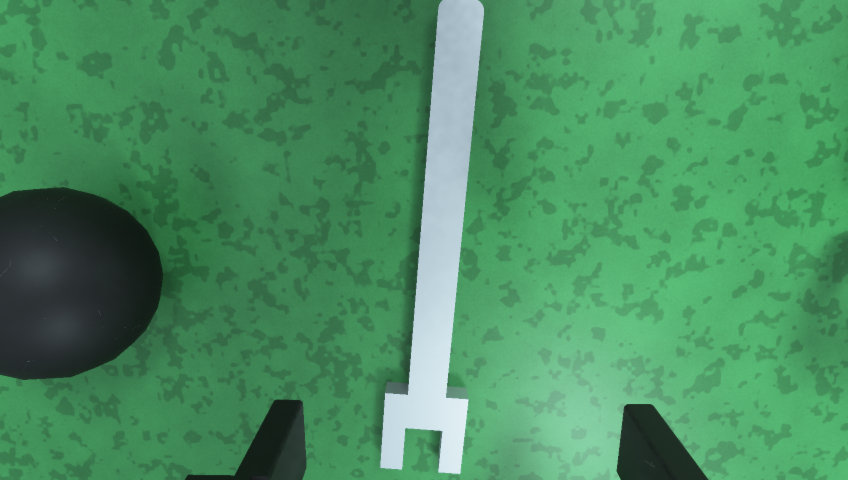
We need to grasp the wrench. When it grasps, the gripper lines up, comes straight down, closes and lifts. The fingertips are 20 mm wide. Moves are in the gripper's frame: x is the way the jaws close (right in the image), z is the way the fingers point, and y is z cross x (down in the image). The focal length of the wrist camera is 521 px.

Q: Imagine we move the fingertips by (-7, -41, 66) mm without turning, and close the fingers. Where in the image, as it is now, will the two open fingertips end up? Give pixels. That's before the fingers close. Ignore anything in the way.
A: (322, 240) and (553, 242)

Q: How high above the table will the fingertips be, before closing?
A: 6 mm

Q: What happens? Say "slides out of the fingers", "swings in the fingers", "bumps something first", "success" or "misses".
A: success

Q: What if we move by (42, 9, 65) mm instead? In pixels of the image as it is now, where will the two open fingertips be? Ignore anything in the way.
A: (443, 358) and (663, 361)

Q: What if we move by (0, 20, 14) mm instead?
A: (318, 463) and (598, 466)

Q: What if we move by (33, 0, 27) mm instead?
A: (423, 386) and (690, 389)

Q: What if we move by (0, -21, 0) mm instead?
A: (301, 367) and (627, 371)

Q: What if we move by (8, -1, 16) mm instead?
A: (342, 400) and (627, 404)

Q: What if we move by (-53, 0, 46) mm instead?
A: (192, 357) and (432, 359)
